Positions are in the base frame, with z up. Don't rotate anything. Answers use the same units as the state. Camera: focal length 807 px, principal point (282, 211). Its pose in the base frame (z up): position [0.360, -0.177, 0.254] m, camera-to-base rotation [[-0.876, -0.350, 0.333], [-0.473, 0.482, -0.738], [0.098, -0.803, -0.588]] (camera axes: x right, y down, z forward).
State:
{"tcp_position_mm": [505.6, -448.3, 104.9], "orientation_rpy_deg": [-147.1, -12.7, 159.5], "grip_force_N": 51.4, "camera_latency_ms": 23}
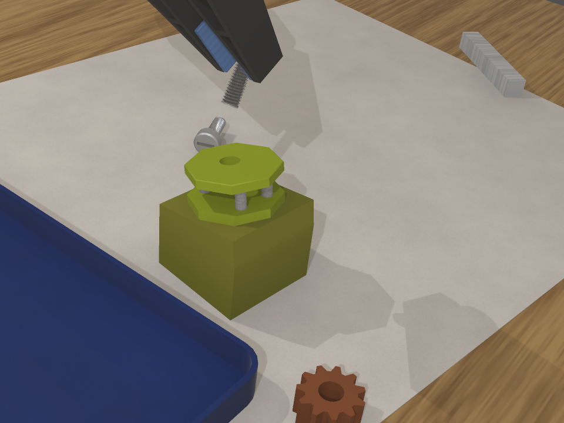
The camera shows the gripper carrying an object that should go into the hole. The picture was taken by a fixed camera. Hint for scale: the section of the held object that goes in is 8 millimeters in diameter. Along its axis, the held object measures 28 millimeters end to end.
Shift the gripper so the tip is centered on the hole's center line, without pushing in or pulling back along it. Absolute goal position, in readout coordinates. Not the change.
[511.4, -454.8, 103.6]

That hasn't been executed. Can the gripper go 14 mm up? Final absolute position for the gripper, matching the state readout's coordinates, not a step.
[505.6, -448.3, 118.9]
